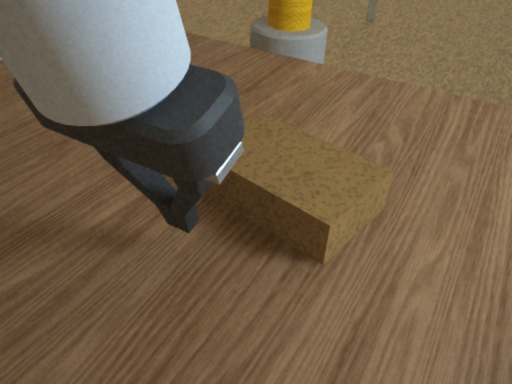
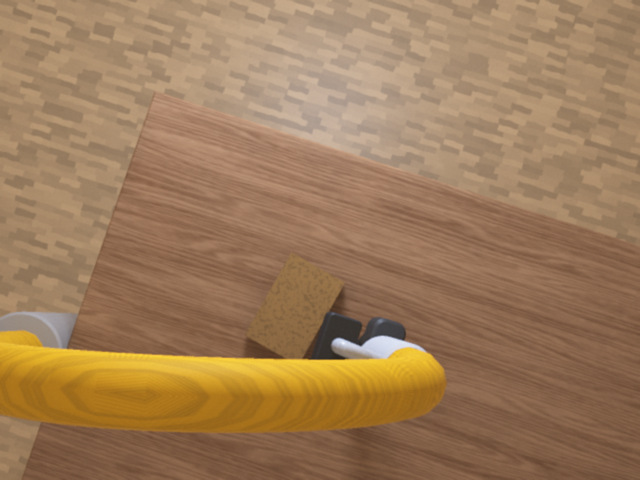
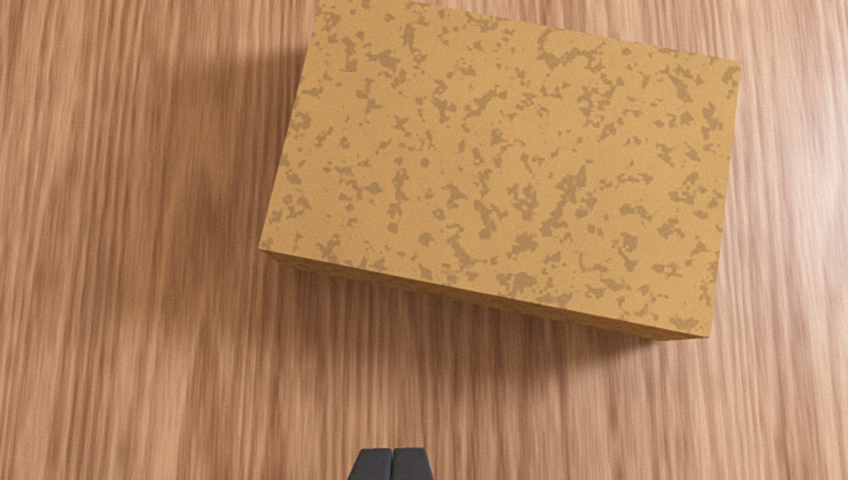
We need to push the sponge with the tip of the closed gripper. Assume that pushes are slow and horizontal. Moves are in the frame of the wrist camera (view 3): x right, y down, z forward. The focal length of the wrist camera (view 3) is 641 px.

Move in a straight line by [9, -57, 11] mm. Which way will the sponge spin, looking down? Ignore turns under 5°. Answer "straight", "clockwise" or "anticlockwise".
clockwise

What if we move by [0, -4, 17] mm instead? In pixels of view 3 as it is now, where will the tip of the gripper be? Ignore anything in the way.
[396, 432]

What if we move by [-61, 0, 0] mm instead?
[119, 470]
